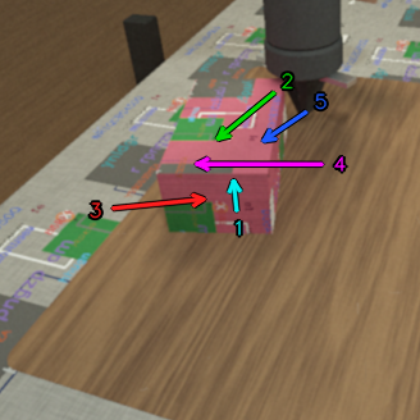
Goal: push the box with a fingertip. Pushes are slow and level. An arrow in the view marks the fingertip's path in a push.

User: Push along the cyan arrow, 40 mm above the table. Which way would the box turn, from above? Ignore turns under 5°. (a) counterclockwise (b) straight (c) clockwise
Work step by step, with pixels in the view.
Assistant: The push goes from [236, 210] to [233, 181].
In the view, it goes mostly up.
The center of mass is at [230, 149]. Projected to the push's height, it's at [229, 139].
The push's line passes through the center of mass.
Pushing up, through the center of mass, slides it with almost no turn.
Answer: b
